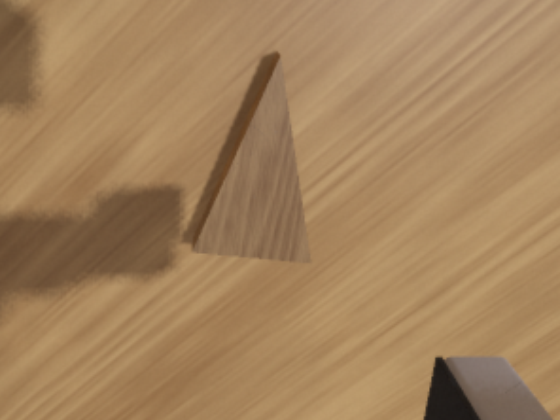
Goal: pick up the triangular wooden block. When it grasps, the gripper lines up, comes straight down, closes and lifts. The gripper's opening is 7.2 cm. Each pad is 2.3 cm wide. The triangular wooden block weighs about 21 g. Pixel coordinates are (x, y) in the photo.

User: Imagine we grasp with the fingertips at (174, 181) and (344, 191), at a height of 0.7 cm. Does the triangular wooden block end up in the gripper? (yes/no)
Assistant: yes
